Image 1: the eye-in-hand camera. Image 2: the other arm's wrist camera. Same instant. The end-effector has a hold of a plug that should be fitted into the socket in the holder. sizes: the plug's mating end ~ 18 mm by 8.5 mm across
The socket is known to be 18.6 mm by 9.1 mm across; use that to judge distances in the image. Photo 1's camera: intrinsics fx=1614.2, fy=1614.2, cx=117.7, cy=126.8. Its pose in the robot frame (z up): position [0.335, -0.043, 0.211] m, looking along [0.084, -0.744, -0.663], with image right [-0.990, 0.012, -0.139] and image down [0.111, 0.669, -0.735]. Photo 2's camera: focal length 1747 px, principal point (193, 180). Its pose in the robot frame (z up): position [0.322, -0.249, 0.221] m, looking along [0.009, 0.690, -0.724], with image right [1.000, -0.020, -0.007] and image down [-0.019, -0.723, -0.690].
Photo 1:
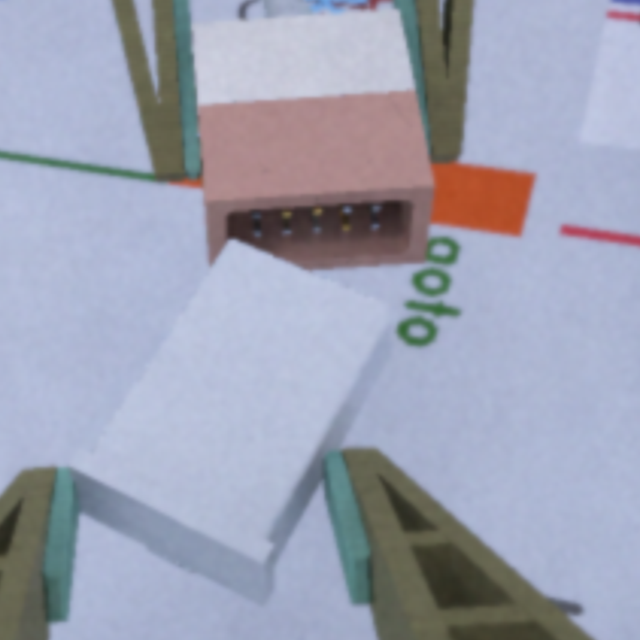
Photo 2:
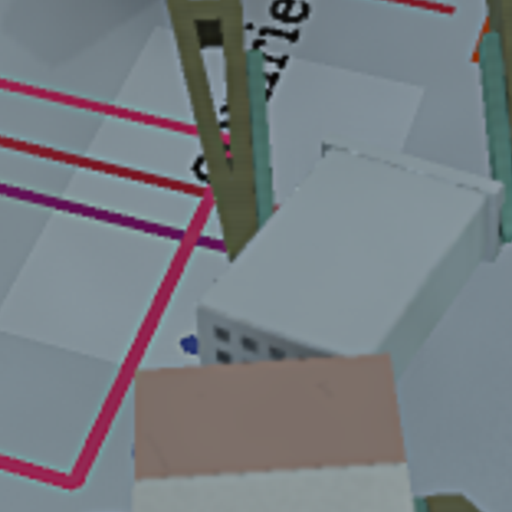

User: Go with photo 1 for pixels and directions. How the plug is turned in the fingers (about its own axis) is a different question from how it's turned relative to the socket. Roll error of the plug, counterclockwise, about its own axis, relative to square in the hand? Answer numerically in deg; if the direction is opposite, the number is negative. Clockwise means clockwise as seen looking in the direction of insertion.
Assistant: 0

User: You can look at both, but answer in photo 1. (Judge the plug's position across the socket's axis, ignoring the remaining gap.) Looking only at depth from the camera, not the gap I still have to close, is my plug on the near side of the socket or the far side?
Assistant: It's on the far side.

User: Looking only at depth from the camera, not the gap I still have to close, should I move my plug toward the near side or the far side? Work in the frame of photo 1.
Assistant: Toward the near side.

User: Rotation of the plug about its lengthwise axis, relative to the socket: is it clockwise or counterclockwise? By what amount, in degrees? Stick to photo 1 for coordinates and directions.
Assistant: 0 degrees

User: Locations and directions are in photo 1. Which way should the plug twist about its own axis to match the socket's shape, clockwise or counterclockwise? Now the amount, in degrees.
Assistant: 0 degrees
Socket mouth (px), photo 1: (318, 233)
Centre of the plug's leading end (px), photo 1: (311, 294)
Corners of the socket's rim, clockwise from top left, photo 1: (225, 211), (414, 198), (408, 253), (227, 265)
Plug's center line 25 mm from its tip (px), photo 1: (187, 500)
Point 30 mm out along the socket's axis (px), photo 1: (356, 504)
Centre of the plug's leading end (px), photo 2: (278, 366)
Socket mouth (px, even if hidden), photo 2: (265, 412)
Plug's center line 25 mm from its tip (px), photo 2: (397, 213)
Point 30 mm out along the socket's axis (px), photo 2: (250, 197)
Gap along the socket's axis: 7 mm
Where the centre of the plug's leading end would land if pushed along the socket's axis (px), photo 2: (282, 419)
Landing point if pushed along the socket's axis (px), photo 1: (303, 240)
